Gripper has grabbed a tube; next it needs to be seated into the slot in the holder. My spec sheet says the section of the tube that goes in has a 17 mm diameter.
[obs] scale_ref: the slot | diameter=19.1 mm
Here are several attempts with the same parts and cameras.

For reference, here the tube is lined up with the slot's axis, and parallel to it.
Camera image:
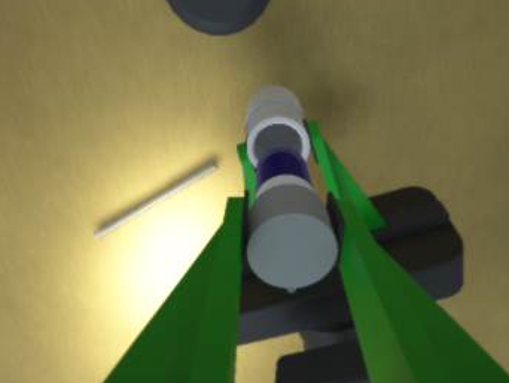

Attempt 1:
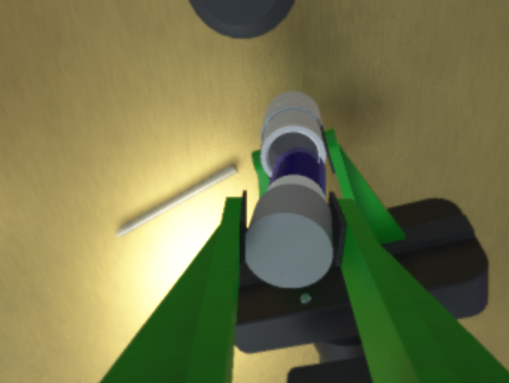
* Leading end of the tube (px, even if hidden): (299, 170)

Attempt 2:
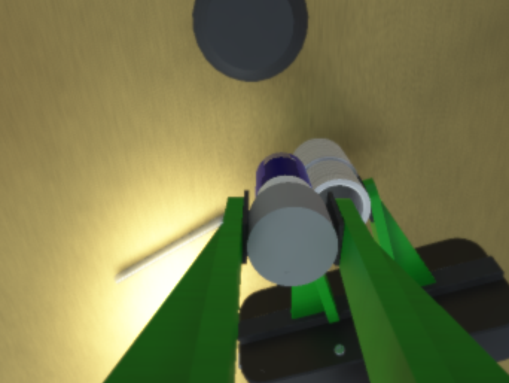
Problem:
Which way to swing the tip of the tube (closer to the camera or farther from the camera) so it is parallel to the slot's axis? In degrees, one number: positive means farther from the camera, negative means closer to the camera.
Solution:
0
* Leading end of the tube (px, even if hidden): (281, 175)

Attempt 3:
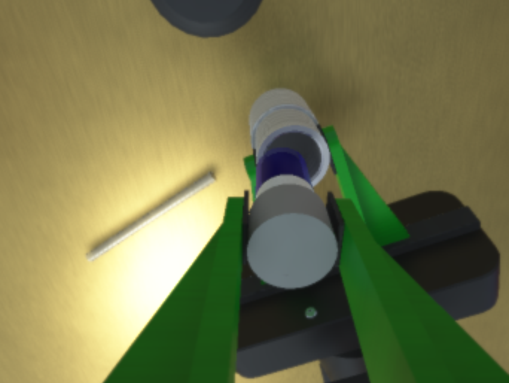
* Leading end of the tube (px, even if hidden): (281, 170)
